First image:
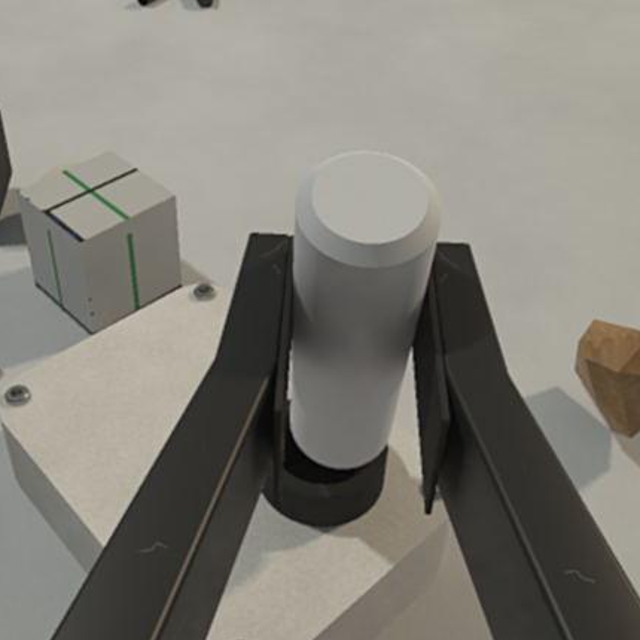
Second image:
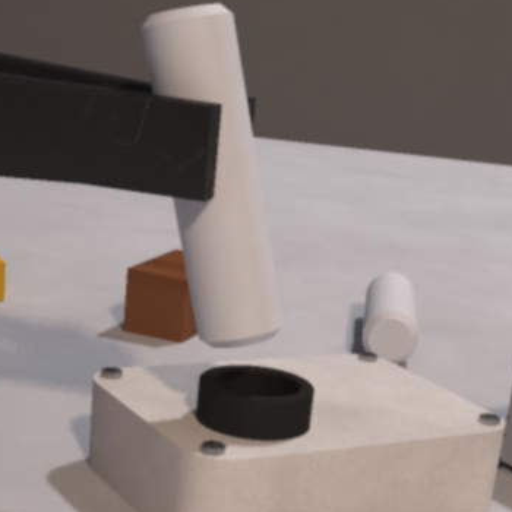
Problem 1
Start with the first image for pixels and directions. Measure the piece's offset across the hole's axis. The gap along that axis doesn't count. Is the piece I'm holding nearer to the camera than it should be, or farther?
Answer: It's nearer than it should be.
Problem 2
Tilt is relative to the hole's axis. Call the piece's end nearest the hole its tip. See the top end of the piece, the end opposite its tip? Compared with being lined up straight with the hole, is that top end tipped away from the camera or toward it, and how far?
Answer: Toward the camera, 16 degrees.
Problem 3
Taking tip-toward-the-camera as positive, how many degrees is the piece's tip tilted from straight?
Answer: -16 degrees
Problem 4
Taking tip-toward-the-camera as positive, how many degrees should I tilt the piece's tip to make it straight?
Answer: 16 degrees
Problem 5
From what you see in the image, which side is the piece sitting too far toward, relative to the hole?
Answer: The right
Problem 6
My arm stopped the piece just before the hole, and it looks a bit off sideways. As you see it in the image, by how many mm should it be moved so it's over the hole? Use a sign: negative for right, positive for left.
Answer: +3.1 mm
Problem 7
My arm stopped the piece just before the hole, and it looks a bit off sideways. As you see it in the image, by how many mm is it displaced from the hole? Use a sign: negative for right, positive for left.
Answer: -3.1 mm
